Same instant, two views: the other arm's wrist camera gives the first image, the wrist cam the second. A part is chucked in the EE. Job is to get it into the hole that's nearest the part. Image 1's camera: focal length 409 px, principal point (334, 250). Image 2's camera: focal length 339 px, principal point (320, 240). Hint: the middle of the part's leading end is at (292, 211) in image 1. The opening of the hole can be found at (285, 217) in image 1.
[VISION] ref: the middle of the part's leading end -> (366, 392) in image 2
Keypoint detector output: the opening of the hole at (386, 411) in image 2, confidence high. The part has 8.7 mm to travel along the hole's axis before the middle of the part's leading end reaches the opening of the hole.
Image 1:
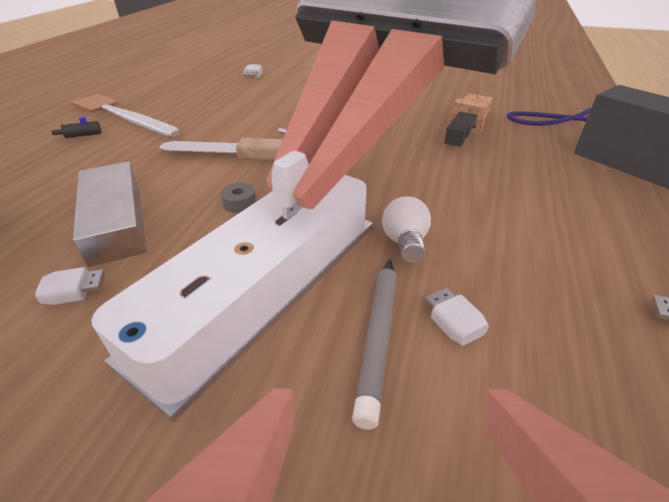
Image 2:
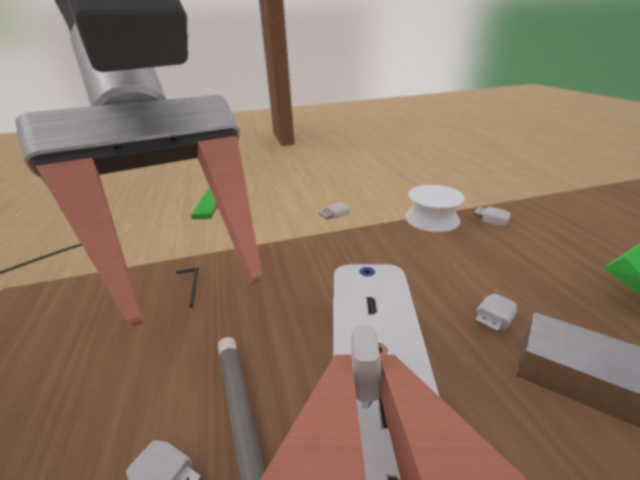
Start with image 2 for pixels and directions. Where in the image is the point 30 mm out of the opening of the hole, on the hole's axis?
(391, 364)
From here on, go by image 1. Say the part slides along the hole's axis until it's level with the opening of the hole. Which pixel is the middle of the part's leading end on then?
(293, 225)
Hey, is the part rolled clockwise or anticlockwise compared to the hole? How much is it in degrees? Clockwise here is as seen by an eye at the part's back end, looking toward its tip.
0.0°
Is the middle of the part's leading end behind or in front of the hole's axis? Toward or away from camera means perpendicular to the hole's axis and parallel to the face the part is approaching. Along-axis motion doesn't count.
in front
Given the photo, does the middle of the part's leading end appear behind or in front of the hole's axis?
in front
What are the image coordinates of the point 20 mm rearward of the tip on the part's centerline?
(290, 178)
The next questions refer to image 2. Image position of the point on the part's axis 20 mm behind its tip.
(365, 360)
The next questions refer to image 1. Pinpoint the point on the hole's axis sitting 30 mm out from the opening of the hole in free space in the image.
(279, 168)
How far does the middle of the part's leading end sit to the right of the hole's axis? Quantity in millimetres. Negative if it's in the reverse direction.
4.2
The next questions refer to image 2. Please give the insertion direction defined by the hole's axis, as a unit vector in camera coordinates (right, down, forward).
[0.04, 0.84, 0.54]
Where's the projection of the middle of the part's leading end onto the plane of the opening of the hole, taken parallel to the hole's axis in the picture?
(365, 404)
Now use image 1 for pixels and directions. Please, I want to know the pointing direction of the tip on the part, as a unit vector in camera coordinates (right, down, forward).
[-0.03, 0.75, 0.66]
